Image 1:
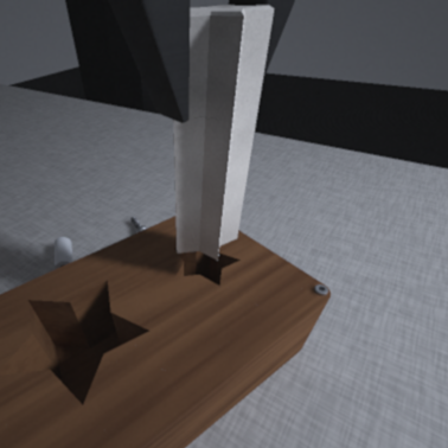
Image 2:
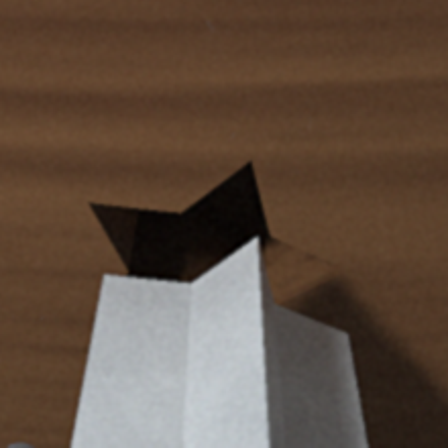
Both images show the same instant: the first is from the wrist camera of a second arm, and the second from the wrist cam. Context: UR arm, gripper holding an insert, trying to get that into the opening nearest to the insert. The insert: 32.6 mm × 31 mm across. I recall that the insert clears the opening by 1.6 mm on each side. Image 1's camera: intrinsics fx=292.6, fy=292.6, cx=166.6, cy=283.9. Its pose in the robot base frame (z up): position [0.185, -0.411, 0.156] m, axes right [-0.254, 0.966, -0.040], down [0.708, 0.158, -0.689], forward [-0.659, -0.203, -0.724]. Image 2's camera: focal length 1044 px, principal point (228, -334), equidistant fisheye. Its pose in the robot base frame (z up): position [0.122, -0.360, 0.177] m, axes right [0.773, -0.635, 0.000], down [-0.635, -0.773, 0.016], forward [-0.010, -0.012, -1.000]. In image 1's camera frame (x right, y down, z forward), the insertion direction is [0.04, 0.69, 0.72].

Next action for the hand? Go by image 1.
It's lined up and straight, so guide it straight in.
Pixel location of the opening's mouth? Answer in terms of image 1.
(204, 261)
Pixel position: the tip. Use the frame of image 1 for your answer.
(203, 240)
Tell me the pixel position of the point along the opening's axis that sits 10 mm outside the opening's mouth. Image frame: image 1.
(205, 246)
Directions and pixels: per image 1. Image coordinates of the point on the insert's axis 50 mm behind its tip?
(209, 138)
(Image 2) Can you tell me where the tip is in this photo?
(215, 333)
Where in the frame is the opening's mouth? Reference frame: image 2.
(206, 273)
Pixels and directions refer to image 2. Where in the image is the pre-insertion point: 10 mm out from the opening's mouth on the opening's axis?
(205, 312)
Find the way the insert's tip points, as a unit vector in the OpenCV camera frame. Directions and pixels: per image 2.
[0.00, -0.02, 1.00]
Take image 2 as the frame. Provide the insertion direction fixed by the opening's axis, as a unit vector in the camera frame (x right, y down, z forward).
[0.00, -0.02, 1.00]
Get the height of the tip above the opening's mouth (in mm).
14.6 mm
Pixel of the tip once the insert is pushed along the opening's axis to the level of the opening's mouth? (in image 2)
(216, 274)
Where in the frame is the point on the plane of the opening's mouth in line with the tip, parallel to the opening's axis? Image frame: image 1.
(202, 261)
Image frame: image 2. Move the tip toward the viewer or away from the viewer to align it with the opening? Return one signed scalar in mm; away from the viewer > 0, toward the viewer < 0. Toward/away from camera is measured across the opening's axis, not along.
-0.1
